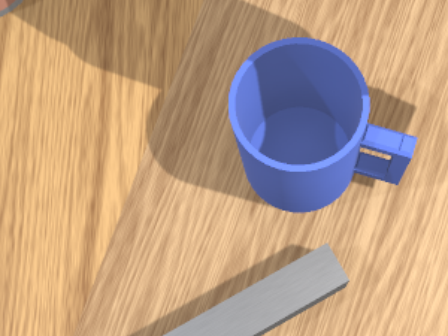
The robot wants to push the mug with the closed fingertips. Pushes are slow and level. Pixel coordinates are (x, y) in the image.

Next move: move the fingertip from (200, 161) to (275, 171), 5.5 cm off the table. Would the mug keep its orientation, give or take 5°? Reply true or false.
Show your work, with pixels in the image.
In the image, it goes mostly right.
The center of mass is at (309, 140). Projected to the push's height, it's at (310, 127).
The push's line passes below the center of mass.
Pushing right, below the center of mass, turns it counterclockwise.
Answer: false
